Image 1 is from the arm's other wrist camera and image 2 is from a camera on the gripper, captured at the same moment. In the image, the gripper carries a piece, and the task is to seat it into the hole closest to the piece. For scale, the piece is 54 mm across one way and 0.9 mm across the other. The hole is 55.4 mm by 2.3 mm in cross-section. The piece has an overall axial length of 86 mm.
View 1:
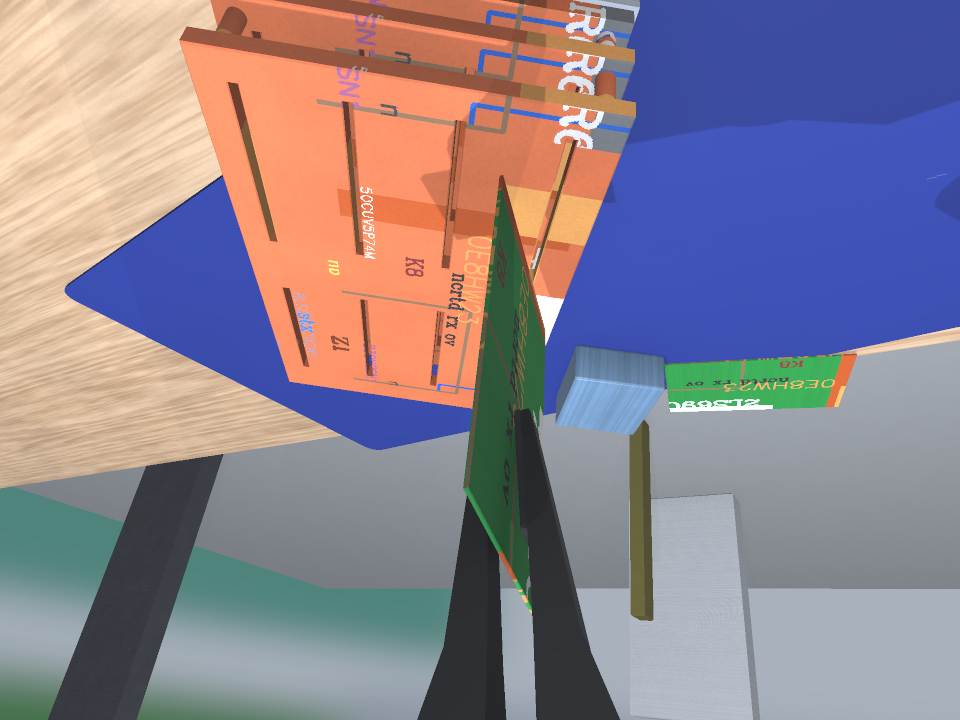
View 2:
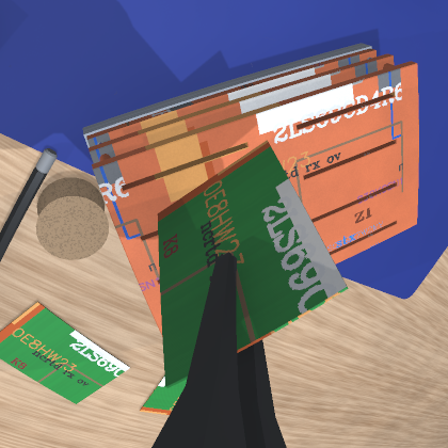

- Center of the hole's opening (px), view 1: [547, 221]
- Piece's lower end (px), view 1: [525, 261]
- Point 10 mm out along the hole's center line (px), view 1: [545, 250]
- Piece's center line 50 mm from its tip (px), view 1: [516, 408]
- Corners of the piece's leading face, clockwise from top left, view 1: [500, 180], [504, 179], [544, 327], [541, 327]
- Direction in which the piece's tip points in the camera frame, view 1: [0.08, -0.74, 0.66]
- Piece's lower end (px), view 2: [211, 178]
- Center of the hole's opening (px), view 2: [186, 166]
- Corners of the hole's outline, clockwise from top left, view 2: [122, 186], [247, 142], [248, 147], [123, 190]
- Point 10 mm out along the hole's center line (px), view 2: [193, 176]
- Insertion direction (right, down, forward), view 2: [-0.36, -0.38, 0.86]
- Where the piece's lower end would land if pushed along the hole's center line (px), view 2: [204, 169]
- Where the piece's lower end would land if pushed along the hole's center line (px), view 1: [527, 235]
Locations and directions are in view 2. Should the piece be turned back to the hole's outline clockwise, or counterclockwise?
clockwise
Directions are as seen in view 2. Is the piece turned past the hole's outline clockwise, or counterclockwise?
counterclockwise
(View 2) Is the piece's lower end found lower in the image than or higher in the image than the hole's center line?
Lower
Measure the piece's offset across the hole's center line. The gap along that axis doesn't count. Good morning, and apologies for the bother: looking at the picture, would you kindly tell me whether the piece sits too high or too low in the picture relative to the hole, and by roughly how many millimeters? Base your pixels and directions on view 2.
Too low, by 3 mm
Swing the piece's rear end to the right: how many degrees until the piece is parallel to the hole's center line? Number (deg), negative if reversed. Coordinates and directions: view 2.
12
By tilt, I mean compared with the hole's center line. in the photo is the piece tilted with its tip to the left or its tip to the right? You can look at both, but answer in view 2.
right
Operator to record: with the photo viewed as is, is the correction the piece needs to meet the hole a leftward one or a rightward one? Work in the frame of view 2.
Leftward
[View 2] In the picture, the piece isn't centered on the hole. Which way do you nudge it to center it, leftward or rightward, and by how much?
Leftward, 8 mm
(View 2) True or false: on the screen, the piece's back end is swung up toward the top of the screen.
False
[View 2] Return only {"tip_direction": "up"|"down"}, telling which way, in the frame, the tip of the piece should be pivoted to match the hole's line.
{"tip_direction": "down"}
